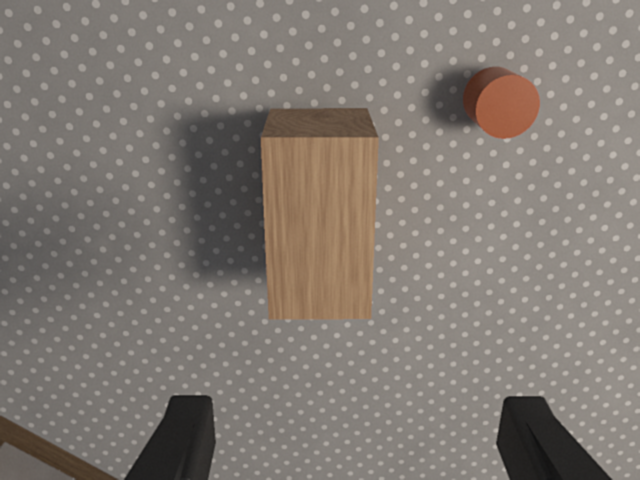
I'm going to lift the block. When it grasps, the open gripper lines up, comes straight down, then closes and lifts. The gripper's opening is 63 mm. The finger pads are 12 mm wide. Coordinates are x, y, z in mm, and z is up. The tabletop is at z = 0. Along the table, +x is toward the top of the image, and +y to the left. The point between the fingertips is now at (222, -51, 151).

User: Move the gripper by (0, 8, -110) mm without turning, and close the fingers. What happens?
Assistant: It's held firmly, and lifts cleanly.

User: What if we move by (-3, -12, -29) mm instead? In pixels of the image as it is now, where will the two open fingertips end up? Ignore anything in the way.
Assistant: (276, 356) and (511, 356)

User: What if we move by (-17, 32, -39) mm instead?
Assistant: (132, 373) and (346, 374)
